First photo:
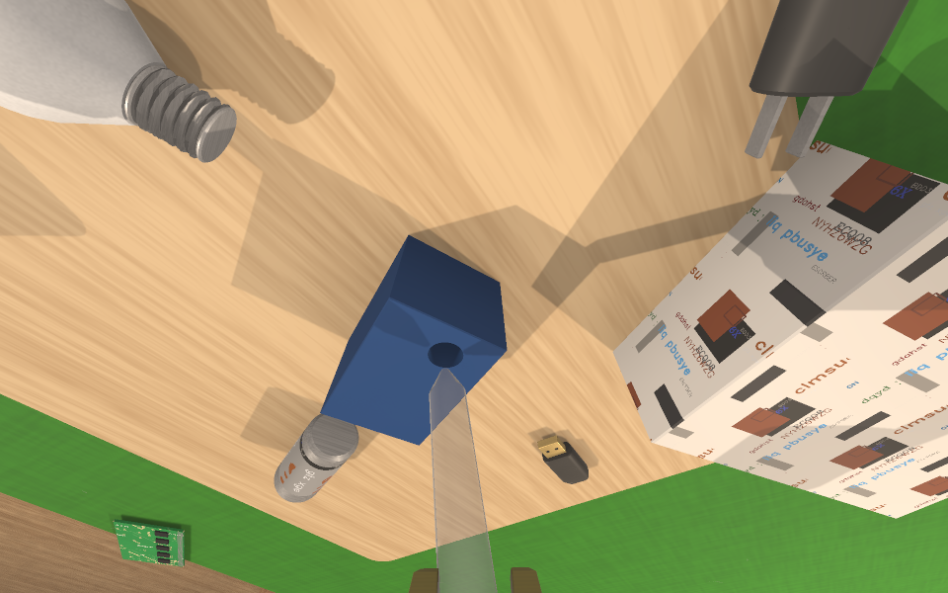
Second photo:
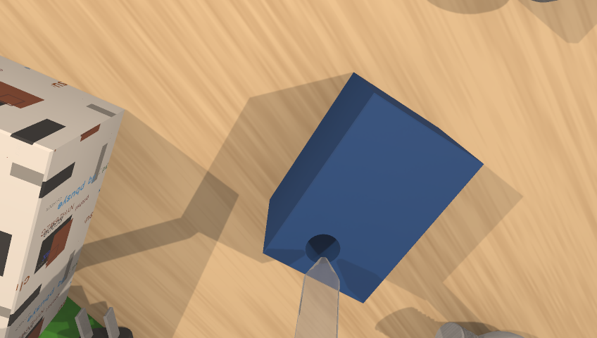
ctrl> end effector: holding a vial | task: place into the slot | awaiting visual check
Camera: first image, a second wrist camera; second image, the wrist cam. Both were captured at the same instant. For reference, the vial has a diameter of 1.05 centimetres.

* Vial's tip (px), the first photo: (445, 371)
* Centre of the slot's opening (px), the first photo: (445, 355)
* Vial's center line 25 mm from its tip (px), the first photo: (452, 440)
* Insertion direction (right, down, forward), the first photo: [-0.01, -0.59, 0.81]
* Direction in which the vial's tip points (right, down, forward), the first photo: [-0.14, -0.52, 0.84]
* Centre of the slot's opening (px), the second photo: (322, 249)
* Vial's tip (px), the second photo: (323, 260)
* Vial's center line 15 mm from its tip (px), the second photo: (320, 296)
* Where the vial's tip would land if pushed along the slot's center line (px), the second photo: (322, 248)
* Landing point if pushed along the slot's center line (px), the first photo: (446, 356)
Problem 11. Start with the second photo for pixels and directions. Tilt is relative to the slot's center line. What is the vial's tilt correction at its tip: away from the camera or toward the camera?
The tip needs 3.1° away from the camera.
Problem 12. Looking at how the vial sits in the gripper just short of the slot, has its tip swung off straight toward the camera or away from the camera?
Its tip has swung 3.1° toward the camera.
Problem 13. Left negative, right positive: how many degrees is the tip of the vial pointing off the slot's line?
8.1°
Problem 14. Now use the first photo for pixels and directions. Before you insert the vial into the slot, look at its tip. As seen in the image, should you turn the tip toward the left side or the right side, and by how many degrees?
The right side, 7.2 degrees
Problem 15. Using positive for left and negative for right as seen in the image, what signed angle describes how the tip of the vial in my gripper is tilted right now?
7.2°
